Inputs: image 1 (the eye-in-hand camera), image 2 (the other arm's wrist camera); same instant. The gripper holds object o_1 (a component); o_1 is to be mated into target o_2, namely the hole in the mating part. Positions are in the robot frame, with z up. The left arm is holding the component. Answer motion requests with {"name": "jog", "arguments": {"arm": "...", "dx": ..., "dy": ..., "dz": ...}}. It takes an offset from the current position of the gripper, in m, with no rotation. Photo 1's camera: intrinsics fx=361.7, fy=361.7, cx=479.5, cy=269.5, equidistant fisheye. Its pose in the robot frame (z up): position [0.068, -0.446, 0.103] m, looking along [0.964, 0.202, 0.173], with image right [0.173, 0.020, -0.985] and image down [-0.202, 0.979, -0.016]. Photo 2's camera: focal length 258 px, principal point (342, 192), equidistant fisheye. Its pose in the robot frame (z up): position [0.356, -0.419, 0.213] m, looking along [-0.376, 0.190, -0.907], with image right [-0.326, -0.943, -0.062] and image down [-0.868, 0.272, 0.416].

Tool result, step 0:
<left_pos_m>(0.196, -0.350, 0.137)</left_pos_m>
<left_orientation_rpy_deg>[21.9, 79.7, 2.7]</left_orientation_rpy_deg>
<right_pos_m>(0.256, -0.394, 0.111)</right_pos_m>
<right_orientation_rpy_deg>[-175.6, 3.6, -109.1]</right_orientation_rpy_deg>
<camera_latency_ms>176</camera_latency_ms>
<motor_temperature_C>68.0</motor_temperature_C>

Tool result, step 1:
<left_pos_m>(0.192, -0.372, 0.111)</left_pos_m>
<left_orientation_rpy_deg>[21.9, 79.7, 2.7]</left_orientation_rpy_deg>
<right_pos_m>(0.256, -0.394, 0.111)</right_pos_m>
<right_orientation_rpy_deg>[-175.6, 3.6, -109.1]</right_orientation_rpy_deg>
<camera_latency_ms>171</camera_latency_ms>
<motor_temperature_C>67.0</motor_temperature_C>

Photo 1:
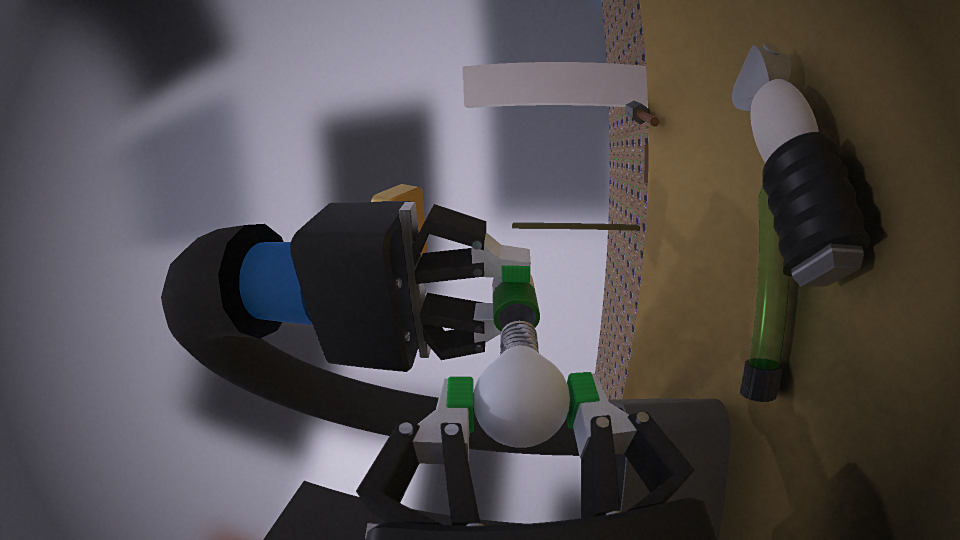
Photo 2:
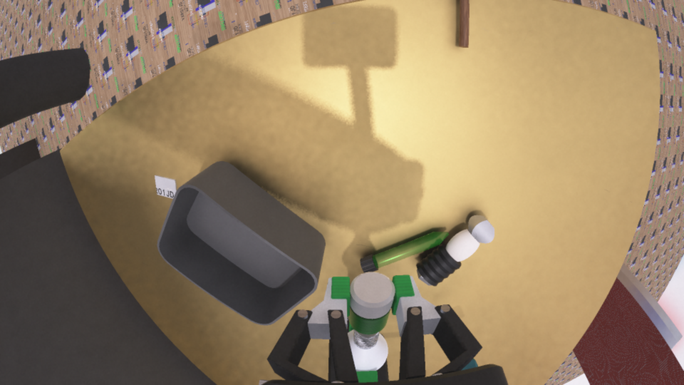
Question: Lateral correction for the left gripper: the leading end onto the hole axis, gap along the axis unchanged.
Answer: {"name": "jog", "arguments": {"arm": "left", "dx": 0.000, "dy": 0.000, "dz": 0.000}}
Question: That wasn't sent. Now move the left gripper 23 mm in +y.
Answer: {"name": "jog", "arguments": {"arm": "left", "dx": 0.000, "dy": 0.023, "dz": 0.000}}
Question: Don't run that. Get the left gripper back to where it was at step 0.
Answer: {"name": "jog", "arguments": {"arm": "left", "dx": 0.004, "dy": 0.022, "dz": 0.026}}
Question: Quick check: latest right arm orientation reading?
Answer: [-175.6, 3.6, -109.1]
